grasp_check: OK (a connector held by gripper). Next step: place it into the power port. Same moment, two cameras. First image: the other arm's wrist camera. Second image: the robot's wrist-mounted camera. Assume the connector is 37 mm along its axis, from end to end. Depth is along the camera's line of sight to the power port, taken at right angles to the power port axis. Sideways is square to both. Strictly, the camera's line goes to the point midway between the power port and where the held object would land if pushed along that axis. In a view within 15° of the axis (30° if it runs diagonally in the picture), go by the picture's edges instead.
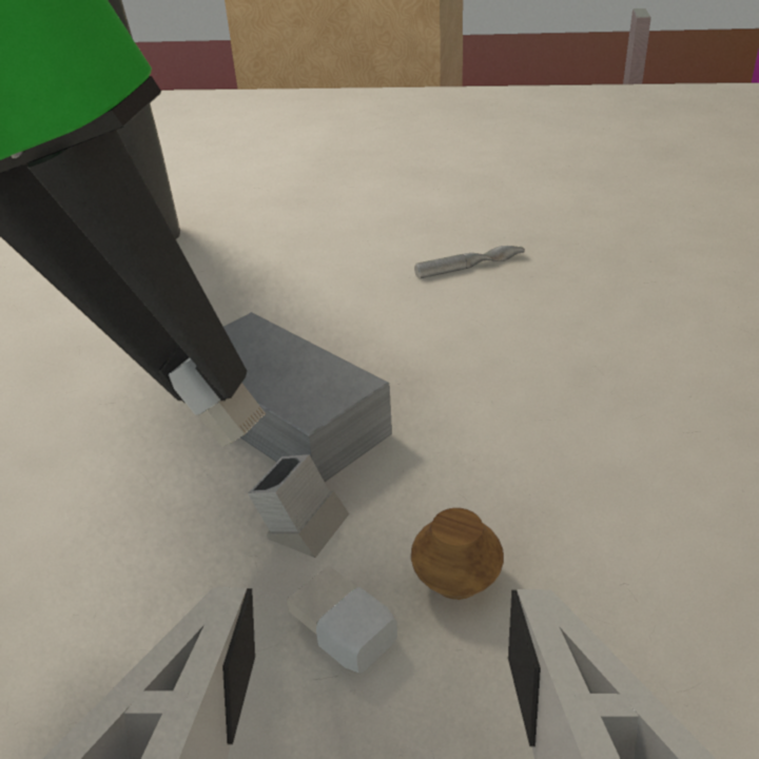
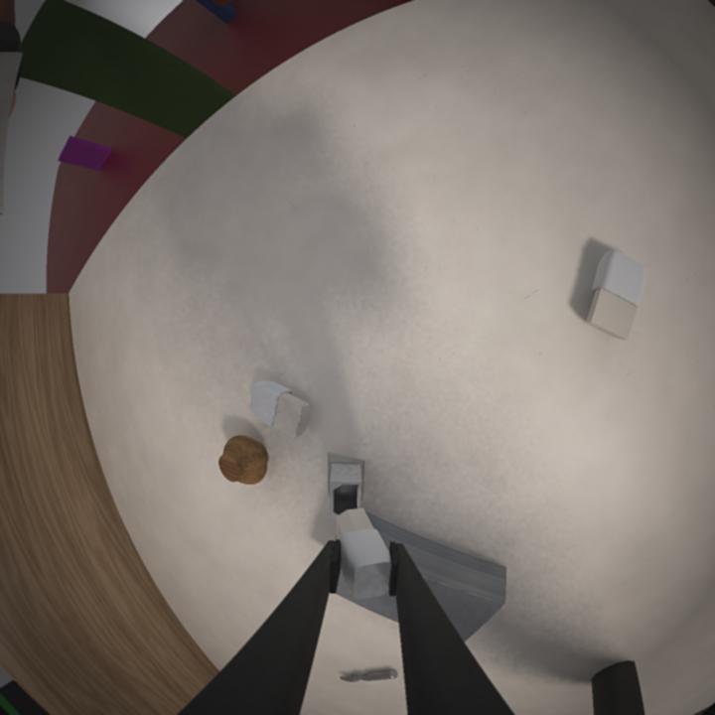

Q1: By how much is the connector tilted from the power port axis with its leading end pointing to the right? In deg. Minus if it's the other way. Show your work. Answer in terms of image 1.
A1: Leading end at (246, 428)
10 mm back along its center line: (232, 409)
If it were straight, that would be at (235, 408)
The difference has a component of 3.4 px to the left
At about 2.43 px/mm, that's 3.4 / 2.43 = 1.4 mm
Its tail end leans asin(1.4 / 10) = 8° that way, so its leading end points to the right
Final answer: 8
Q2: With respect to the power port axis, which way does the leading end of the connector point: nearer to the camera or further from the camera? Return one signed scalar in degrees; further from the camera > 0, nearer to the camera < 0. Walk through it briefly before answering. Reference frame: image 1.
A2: Leading end at (246, 428)
10 mm back along its center line: (232, 409)
If it were straight, that would be at (235, 408)
The difference has a component of 1.3 px further from the camera
At about 0.74 px/mm, that's 1.3 / 0.74 = 1.8 mm
Its tail end leans asin(1.8 / 10) = 10° that way, so its leading end points nearer to the camera
Final answer: -10
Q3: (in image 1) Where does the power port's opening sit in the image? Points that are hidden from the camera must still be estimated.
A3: (278, 473)
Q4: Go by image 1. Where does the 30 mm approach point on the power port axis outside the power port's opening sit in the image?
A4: (246, 416)
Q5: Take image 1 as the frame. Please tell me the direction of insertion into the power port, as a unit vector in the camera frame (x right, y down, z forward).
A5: [0.41, 0.84, 0.36]
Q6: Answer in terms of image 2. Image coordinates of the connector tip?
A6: (349, 527)
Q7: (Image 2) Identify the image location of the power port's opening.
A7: (345, 501)
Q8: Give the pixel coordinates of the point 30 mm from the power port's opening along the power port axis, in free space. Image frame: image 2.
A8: (345, 535)
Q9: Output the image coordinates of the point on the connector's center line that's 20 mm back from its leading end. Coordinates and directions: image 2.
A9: (360, 554)
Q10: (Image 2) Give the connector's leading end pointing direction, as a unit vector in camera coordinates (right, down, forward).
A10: [-0.25, -0.11, 0.96]
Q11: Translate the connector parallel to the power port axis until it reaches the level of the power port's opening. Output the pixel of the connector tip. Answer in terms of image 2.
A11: (349, 499)
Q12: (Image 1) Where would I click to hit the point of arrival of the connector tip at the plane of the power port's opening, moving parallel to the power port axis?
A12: (273, 475)
